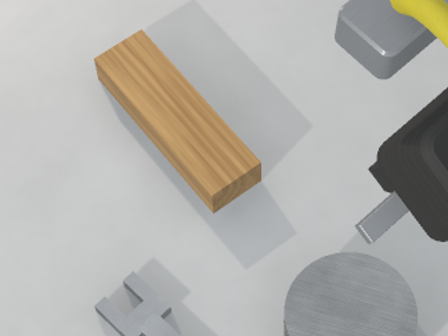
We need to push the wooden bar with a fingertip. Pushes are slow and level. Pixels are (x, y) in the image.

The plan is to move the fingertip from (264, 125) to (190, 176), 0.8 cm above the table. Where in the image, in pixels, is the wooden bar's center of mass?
(176, 119)

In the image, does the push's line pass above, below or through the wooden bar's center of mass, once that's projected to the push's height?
Below it

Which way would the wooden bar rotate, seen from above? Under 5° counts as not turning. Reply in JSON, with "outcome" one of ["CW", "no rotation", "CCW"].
{"outcome": "CW"}
